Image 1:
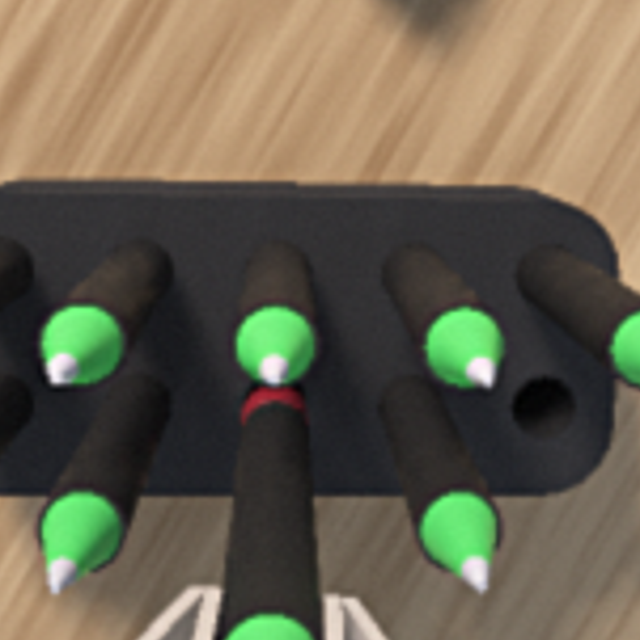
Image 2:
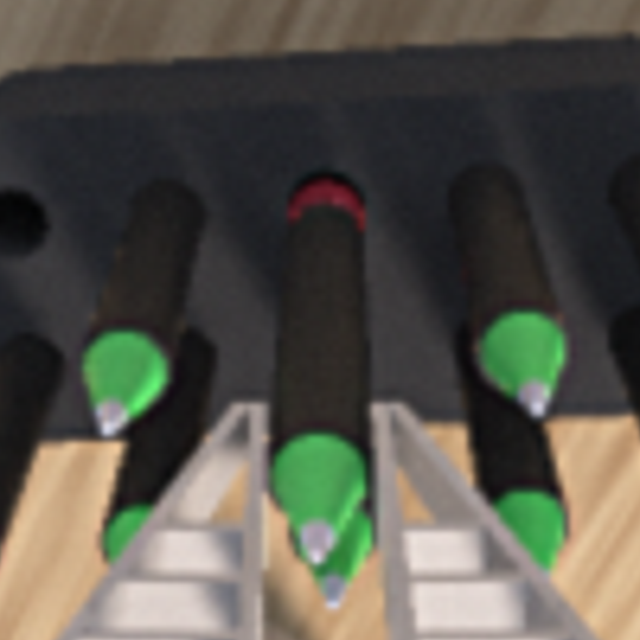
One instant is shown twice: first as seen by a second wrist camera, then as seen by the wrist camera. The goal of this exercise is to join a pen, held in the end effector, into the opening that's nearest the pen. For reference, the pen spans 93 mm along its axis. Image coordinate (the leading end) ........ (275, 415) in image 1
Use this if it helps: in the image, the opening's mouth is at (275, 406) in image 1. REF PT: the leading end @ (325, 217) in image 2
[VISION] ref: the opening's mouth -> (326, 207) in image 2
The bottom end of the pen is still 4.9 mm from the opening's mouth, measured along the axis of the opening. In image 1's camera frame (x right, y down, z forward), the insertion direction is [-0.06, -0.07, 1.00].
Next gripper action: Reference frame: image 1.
It's lined up and straight, so push it straight in.
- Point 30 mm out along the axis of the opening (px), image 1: (274, 466)
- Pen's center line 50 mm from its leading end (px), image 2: (322, 361)
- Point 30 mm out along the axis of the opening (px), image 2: (324, 284)
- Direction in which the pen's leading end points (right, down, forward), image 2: [0.03, -0.37, 0.93]
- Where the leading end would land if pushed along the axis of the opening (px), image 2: (326, 205)
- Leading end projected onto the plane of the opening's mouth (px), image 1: (275, 407)
